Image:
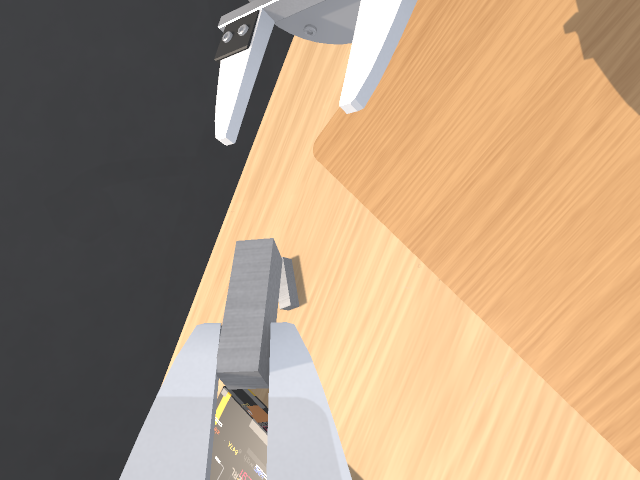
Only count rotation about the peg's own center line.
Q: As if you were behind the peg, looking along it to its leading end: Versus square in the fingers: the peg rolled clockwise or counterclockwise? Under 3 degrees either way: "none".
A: Counterclockwise
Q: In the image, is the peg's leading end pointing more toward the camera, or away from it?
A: Away
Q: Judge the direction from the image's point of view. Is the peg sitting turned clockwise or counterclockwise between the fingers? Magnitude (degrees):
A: 13 degrees counterclockwise
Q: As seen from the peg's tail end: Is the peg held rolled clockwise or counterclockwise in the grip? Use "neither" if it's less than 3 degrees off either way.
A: Counterclockwise
